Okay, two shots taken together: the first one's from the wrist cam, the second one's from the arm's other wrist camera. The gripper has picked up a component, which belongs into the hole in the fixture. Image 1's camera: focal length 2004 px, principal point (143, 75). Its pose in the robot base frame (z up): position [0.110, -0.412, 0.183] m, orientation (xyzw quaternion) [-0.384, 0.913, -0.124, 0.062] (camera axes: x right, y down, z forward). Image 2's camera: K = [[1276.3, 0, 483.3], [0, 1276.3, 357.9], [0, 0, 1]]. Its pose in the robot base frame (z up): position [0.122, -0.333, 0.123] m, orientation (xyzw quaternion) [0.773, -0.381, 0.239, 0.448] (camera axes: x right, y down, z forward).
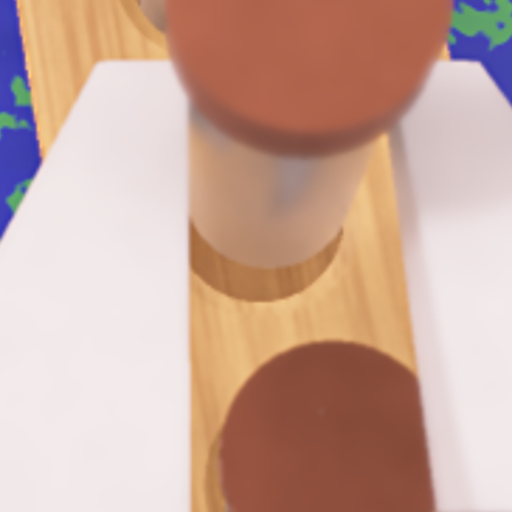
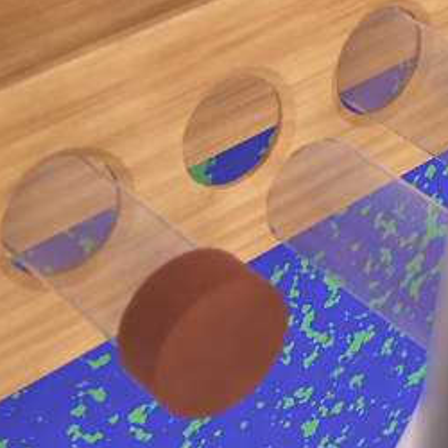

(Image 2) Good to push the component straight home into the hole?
Yes. It's lined up and straight, so guide it straight in.

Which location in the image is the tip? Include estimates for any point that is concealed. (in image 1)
(267, 188)

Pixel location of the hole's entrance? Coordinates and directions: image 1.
(259, 216)

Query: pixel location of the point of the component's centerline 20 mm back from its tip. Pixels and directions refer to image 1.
(281, 121)

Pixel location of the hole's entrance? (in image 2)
(238, 136)

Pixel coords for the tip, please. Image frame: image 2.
(308, 189)

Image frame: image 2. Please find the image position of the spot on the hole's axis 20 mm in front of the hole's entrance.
(357, 218)

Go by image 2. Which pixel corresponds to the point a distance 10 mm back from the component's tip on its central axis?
(371, 232)

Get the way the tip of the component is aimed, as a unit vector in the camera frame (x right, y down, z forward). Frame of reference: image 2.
[-0.71, -0.51, 0.48]

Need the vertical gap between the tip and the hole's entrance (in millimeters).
13

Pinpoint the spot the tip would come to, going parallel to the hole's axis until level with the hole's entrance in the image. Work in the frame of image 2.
(234, 138)

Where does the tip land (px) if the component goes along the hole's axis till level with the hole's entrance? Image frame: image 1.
(260, 222)
